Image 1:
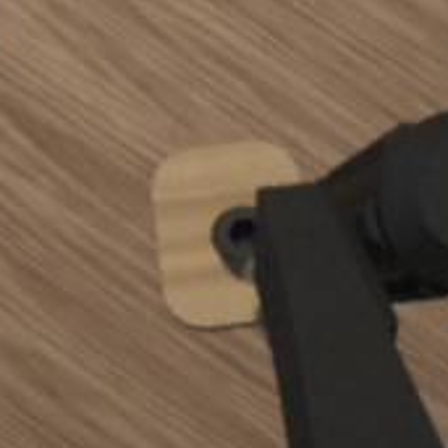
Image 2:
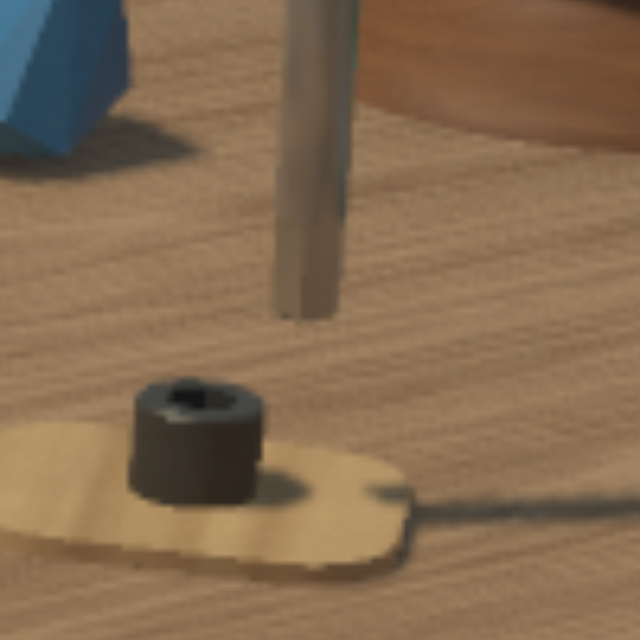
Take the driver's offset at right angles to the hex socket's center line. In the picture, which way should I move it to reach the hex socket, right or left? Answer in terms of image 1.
left
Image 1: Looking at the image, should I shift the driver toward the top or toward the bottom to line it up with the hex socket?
Shift it toward the top of the image.
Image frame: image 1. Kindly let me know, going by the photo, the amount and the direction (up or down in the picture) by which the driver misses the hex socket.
Down, 8.6 mm
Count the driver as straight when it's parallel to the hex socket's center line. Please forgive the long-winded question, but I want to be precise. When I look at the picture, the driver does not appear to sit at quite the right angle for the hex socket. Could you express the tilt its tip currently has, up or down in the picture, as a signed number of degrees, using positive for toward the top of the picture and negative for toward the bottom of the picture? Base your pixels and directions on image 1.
-3°
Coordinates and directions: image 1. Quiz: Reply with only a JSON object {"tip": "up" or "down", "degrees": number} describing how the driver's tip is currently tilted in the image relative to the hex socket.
{"tip": "down", "degrees": 3}
